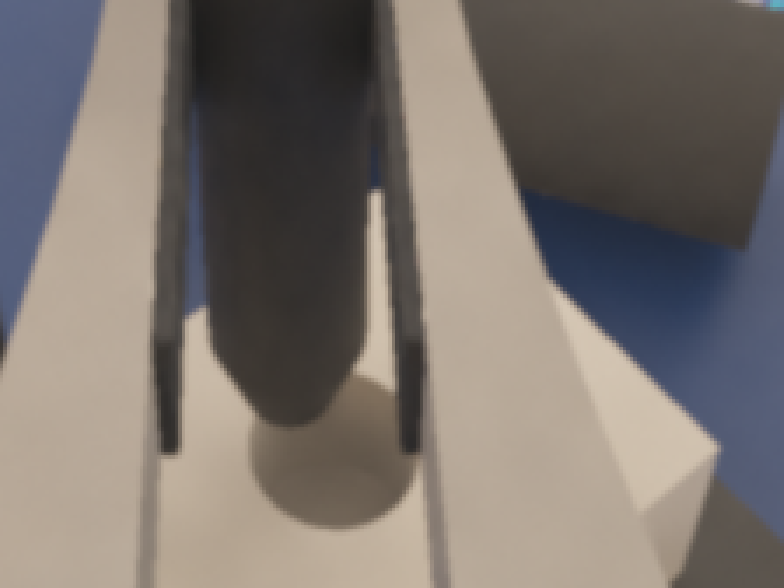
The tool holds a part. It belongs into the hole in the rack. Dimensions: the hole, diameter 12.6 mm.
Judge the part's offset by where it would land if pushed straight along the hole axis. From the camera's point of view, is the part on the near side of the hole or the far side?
The far side.
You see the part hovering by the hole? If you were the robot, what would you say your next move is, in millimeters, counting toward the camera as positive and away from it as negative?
+1 mm
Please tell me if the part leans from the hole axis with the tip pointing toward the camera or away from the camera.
Toward
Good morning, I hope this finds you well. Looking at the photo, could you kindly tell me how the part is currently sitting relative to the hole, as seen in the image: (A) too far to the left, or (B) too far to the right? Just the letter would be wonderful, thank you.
A
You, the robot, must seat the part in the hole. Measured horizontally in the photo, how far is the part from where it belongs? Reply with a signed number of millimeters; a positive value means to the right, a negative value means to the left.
-3 mm
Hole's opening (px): (333,446)
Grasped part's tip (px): (289,391)
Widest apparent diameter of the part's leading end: 87 px
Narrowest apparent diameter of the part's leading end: 71 px
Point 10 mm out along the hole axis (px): (335,375)
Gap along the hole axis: 0.5 cm
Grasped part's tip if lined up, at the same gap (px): (334,411)
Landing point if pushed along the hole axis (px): (289,426)
